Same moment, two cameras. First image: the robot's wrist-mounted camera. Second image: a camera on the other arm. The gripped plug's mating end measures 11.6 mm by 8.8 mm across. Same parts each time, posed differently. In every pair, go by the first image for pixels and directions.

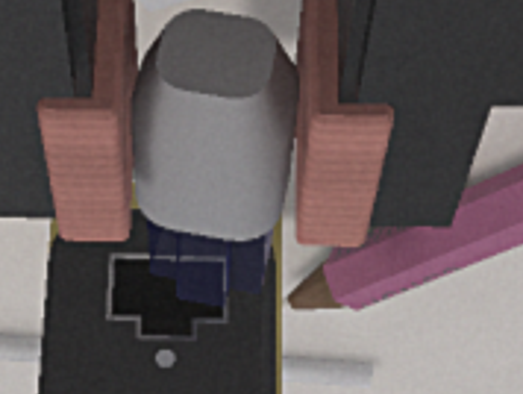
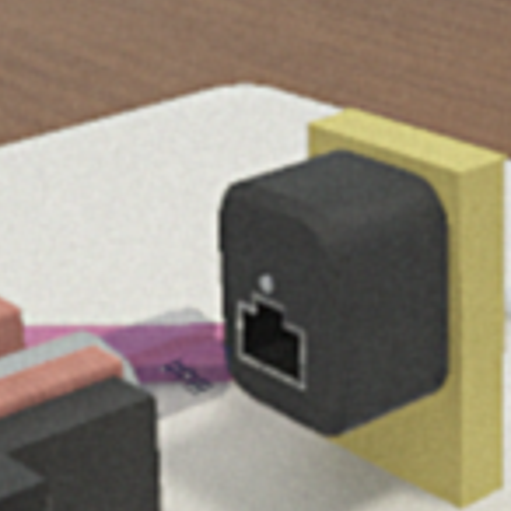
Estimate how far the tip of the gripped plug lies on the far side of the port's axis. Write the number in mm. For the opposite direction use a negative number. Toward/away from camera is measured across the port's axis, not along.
-0.2
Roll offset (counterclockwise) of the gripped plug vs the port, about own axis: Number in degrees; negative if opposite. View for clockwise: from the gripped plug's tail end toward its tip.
-10
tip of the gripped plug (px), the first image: (211, 257)

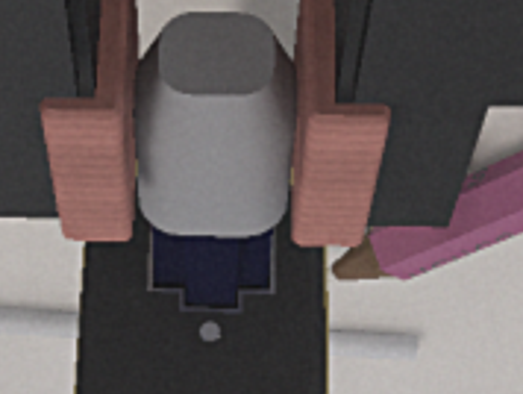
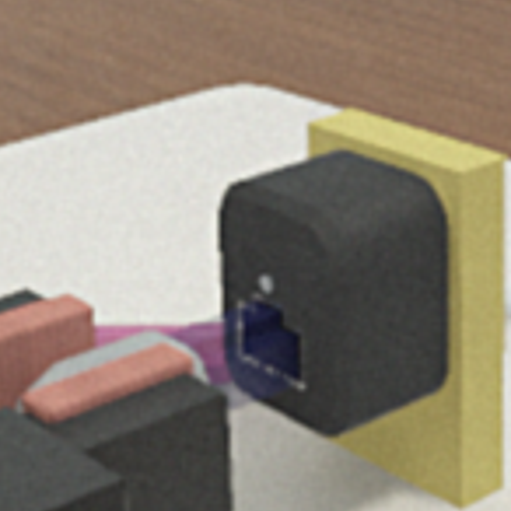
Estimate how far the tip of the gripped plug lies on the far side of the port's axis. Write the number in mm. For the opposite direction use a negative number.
0.0
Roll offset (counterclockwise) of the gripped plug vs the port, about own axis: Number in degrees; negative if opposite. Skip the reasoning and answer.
0
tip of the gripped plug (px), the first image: (211, 257)

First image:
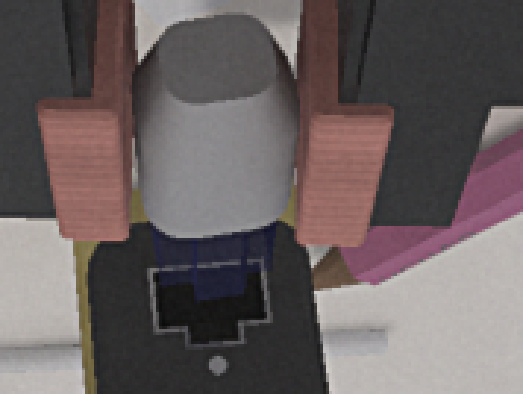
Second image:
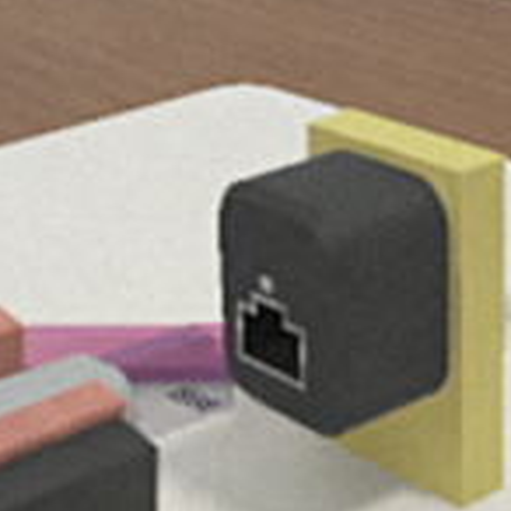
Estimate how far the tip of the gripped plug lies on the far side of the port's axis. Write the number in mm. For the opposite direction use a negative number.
0.0
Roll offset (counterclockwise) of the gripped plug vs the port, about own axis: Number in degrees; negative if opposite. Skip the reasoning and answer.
4
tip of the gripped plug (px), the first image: (210, 251)

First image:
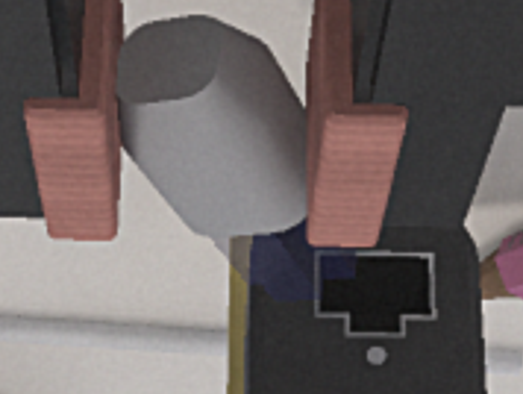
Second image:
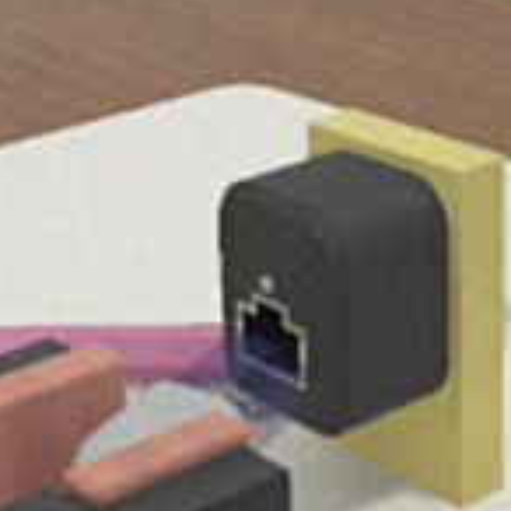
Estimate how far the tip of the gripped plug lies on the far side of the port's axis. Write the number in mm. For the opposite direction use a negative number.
-2.7
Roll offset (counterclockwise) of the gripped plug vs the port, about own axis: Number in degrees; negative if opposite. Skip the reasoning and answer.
-6
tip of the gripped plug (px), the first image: (304, 253)

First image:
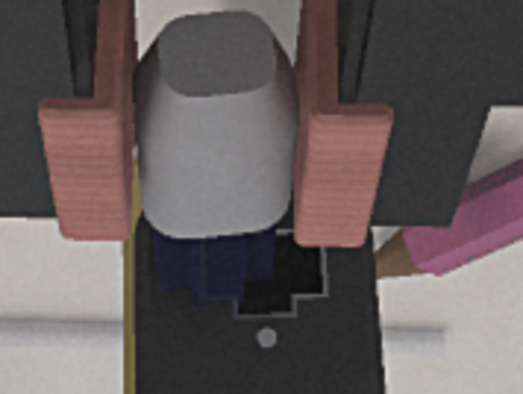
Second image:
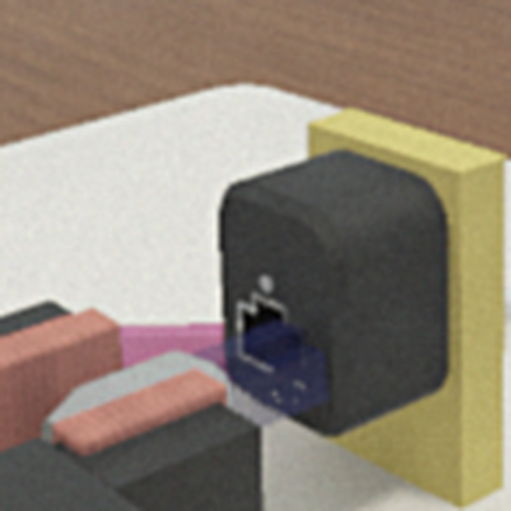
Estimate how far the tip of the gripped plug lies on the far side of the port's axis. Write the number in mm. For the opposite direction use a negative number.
0.3
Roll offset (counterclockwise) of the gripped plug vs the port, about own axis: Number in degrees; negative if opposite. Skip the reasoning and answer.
6
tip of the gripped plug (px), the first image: (211, 257)
